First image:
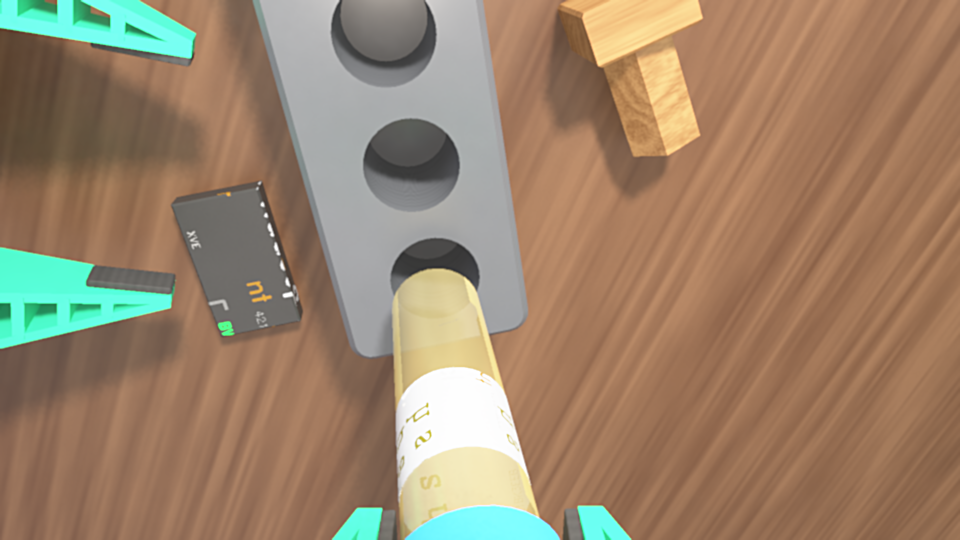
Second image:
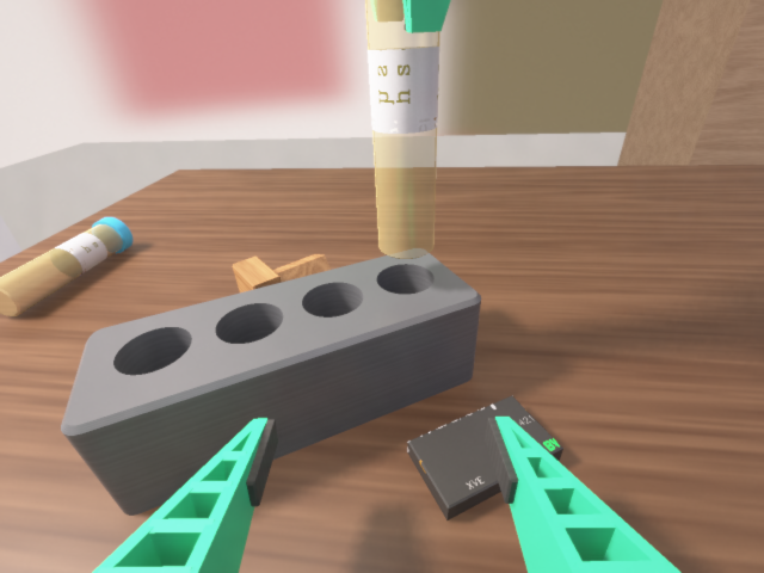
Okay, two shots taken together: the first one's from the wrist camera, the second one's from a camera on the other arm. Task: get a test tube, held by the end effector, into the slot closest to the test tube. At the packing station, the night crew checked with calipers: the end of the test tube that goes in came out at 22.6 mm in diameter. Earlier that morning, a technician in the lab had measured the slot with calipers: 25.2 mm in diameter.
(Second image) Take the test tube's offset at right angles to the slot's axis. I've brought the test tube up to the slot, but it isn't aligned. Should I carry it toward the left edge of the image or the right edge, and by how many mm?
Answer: The left edge, 1 mm
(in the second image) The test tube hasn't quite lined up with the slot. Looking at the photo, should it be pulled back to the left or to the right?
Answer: It should be pulled back to the left.
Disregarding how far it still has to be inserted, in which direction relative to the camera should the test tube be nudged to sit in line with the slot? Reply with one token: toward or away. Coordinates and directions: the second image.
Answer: away
